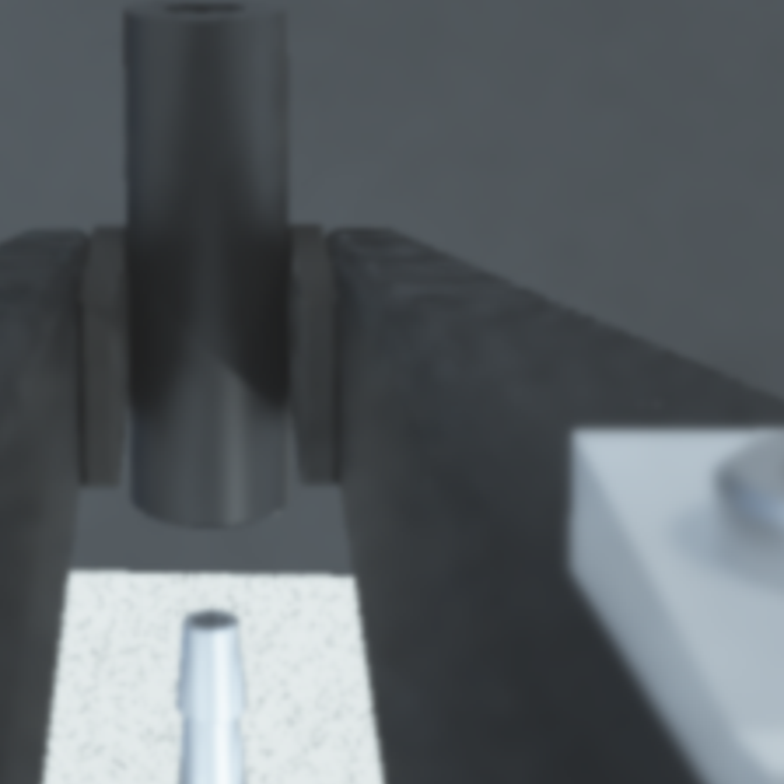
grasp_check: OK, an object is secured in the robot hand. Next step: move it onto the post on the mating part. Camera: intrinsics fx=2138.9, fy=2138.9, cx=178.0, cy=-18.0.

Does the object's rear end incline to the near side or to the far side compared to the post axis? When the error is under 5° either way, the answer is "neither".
neither
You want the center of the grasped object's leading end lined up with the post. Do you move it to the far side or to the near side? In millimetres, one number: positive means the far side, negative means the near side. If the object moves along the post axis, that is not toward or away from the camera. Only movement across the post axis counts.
0.0
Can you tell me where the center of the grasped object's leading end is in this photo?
(210, 500)
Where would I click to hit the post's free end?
(210, 620)
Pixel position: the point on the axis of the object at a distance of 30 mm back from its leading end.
(205, 40)
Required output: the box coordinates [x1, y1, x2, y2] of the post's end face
[182, 609, 238, 632]
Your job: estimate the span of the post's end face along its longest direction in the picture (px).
56 px
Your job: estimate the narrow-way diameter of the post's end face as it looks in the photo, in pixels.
23 px
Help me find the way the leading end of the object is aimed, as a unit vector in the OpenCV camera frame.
[0.01, 0.99, 0.11]
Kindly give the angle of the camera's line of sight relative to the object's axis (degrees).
70°
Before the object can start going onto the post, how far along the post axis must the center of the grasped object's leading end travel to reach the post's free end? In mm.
8.0 mm
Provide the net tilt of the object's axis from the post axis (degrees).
0°
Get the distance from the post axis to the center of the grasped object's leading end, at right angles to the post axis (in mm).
0.1 mm
